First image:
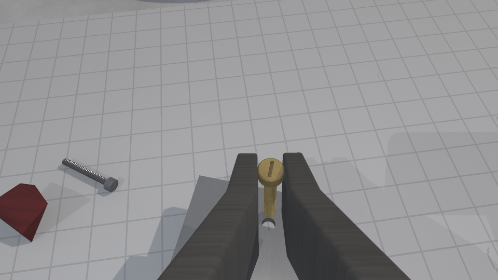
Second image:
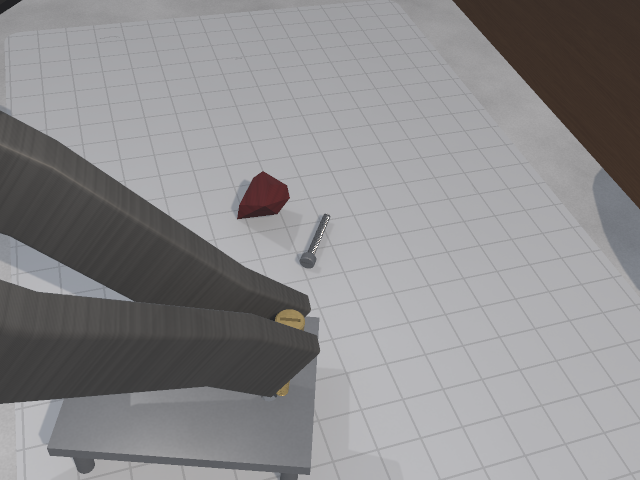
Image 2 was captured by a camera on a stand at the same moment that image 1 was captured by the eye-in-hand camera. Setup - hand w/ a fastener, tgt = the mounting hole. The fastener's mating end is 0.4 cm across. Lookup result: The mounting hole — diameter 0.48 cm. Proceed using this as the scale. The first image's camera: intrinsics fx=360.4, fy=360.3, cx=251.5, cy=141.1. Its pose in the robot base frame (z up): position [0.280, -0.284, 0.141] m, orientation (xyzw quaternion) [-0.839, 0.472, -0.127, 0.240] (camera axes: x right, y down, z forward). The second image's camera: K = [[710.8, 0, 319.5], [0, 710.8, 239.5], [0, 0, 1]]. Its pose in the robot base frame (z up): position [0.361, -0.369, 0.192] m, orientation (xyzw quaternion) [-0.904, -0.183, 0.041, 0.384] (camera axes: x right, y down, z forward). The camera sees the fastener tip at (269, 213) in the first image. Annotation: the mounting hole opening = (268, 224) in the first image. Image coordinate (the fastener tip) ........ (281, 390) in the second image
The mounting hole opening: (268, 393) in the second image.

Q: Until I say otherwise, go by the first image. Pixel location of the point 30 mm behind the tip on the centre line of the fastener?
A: (270, 170)
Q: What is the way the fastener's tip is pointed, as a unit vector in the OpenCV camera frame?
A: [0.03, 0.56, 0.83]
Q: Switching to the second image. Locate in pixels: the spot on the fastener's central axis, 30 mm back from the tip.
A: (290, 322)
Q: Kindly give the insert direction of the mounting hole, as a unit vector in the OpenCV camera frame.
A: [-0.07, 0.71, 0.70]
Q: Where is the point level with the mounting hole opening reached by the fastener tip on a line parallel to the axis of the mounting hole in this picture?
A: (281, 393)
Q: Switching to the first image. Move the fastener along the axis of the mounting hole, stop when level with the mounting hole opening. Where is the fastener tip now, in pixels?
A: (269, 214)
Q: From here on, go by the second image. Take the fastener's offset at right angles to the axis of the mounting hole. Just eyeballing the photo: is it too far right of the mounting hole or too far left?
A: It's too far right.
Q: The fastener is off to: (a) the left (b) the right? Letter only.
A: b
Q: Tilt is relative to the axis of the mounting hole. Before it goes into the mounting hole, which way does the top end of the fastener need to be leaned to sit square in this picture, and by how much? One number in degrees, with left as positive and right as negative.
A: 2.4°
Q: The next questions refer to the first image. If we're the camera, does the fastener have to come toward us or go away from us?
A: toward us
